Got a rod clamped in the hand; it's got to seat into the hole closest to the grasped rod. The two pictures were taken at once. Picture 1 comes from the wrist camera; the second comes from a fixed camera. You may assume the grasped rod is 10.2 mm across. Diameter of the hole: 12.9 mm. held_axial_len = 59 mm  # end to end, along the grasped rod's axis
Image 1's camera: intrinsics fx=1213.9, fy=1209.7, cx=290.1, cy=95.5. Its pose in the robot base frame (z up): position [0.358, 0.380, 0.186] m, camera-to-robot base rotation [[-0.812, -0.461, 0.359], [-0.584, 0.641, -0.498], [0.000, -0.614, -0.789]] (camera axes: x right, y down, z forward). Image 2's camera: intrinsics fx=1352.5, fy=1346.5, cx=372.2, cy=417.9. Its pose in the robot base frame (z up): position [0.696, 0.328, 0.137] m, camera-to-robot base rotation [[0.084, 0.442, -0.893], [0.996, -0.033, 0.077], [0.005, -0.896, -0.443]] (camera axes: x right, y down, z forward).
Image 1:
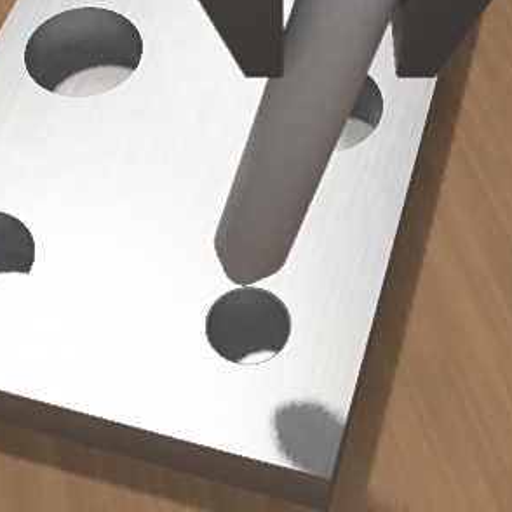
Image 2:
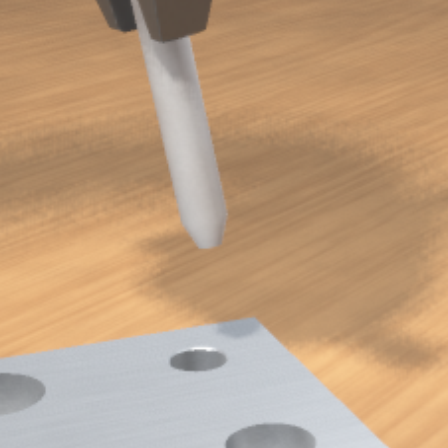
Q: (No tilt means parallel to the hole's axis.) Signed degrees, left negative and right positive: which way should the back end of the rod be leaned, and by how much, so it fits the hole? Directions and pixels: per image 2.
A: +9°
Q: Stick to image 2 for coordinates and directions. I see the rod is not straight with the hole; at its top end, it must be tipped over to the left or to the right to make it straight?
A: It must be tipped to the right.
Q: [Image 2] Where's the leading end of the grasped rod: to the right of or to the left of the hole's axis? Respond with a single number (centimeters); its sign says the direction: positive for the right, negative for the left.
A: +0.4
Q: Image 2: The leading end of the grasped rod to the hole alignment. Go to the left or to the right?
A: Left
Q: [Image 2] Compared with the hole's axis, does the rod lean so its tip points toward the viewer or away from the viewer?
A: Toward
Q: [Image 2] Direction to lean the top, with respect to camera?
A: Toward the camera.
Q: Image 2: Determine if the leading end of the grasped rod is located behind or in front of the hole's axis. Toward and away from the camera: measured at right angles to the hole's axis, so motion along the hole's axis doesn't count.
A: Behind
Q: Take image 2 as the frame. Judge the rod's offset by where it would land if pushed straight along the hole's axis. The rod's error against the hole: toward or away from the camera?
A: Away
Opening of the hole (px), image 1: (248, 324)
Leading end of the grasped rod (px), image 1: (242, 269)
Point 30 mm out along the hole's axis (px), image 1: (242, 223)
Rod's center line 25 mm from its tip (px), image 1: (283, 162)
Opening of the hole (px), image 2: (198, 359)
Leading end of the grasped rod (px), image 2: (210, 245)
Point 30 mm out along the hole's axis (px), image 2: (190, 231)
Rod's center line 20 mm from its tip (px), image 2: (190, 155)
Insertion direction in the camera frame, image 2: [0.00, 0.90, 0.44]
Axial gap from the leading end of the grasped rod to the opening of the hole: 2.6 cm
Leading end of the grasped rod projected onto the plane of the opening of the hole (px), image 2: (215, 353)
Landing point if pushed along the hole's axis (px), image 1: (247, 353)
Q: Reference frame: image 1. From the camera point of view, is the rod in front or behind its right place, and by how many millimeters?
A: In front, 5 mm
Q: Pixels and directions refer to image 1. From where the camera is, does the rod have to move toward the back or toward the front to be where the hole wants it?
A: back
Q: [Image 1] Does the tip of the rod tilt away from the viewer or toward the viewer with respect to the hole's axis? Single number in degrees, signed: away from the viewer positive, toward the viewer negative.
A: -1
